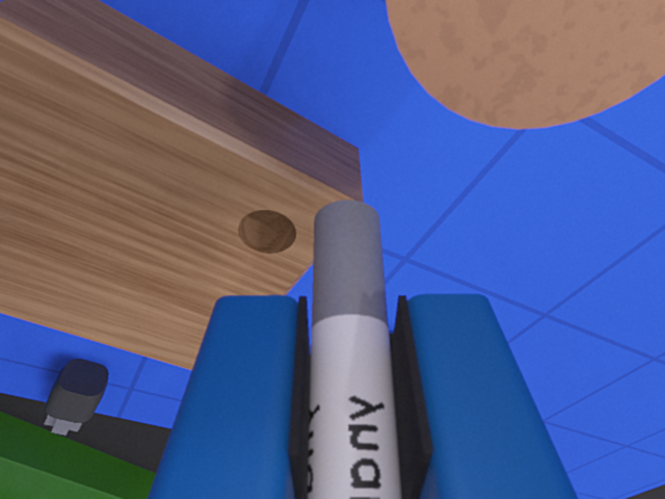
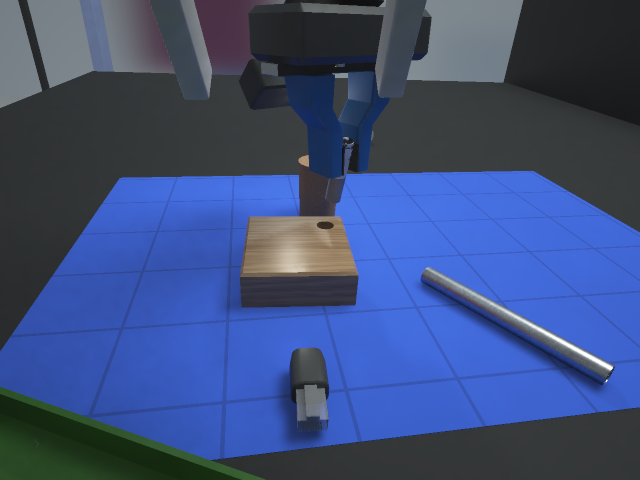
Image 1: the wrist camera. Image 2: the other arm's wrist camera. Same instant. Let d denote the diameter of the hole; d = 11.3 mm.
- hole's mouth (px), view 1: (267, 232)
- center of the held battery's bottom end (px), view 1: (347, 219)
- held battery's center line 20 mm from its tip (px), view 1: (350, 336)
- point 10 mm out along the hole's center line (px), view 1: (261, 269)
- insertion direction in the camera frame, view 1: [-0.01, -0.69, 0.73]
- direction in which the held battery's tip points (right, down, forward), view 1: [0.00, -0.82, 0.57]
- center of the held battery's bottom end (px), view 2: (332, 199)
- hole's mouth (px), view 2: (325, 225)
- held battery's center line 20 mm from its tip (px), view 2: (338, 173)
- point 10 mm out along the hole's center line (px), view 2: (326, 211)
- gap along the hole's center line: 10.3 mm
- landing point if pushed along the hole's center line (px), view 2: (331, 213)
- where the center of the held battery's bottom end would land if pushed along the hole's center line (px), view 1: (345, 181)

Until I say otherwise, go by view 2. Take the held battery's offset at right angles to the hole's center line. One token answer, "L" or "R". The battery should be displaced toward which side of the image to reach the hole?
L

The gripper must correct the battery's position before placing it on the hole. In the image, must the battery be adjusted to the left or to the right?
To the left

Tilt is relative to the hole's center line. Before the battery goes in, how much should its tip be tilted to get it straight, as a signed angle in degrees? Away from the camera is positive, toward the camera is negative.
-9°

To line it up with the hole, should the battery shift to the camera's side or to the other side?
the camera's side

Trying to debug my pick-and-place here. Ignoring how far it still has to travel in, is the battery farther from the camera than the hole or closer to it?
Farther

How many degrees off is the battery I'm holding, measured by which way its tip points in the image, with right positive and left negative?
-8°

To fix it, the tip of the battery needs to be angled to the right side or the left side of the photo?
It needs to be angled to the right side.
